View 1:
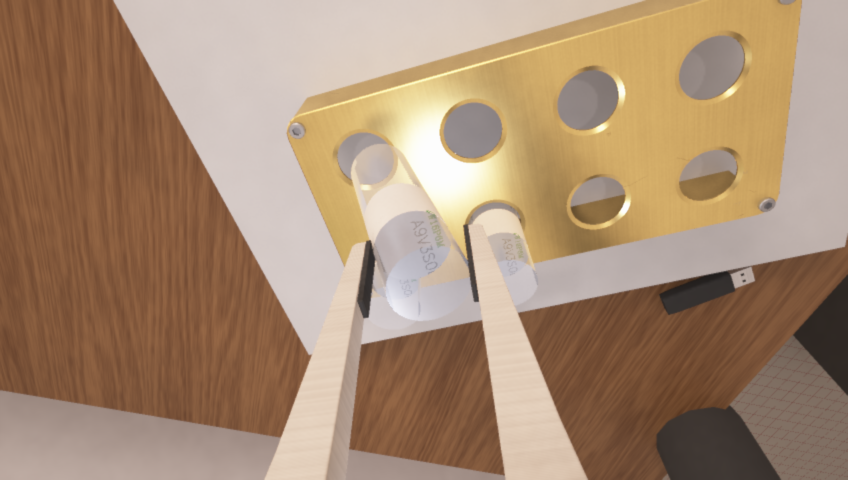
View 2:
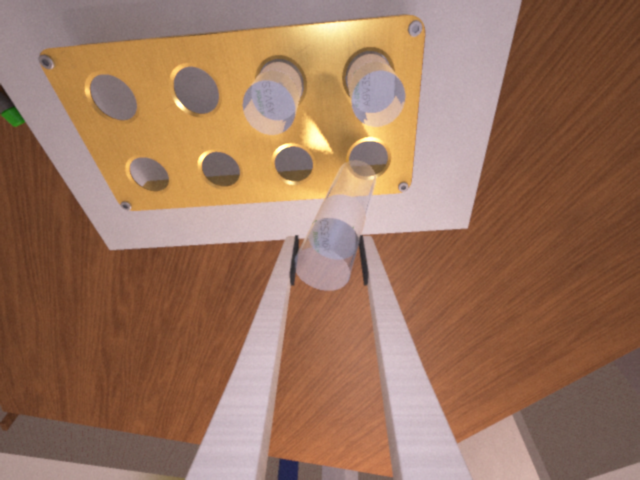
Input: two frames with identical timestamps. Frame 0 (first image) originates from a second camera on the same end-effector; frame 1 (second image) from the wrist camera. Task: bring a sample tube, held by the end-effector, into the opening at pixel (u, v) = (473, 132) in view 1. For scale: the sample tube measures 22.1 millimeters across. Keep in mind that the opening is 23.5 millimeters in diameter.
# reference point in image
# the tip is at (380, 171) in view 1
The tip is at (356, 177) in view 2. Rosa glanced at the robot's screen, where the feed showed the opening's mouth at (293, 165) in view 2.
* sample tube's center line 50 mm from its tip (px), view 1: (407, 233)
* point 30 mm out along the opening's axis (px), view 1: (480, 162)
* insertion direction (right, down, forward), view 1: [0.01, -0.53, 0.85]
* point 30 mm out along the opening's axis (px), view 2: (288, 189)
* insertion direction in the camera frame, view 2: [0.00, -0.62, 0.78]
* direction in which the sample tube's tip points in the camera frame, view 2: [0.24, -0.60, 0.76]
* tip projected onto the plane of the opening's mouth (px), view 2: (354, 163)
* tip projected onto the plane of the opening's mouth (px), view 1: (383, 151)
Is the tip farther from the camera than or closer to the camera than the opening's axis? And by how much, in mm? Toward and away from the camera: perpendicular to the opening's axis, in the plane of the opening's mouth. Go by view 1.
farther, 7.6 mm
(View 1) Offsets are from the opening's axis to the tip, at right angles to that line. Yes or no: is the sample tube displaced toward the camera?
No
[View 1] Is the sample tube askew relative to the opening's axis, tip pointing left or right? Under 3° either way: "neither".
left
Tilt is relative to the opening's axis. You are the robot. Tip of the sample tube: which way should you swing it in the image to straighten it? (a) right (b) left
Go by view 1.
a
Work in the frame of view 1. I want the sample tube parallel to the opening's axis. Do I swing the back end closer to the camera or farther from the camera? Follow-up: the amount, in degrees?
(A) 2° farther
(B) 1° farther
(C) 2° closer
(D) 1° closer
A
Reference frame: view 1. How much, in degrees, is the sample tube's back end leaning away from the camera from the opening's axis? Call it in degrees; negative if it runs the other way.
-2
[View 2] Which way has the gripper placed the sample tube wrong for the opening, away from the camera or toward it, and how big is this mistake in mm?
Toward the camera, 2.6 mm.
